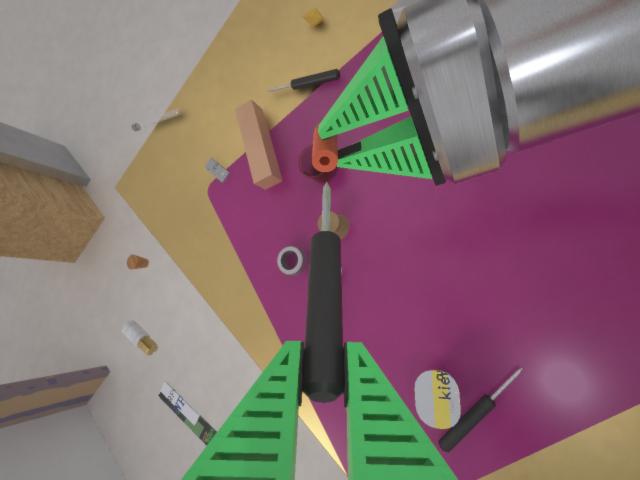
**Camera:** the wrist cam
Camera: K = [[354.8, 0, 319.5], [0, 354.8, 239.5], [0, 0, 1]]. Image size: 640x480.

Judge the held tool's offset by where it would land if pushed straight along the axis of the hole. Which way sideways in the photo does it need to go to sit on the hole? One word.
left
